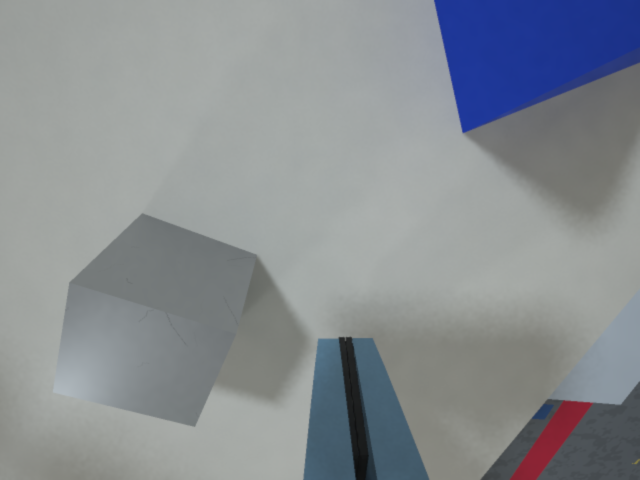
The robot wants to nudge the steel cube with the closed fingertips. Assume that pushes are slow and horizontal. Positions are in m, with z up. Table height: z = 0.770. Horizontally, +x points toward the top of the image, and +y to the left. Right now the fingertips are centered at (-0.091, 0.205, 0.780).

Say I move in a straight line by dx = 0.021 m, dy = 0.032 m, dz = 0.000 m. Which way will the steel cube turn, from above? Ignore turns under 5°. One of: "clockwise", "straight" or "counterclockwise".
counterclockwise
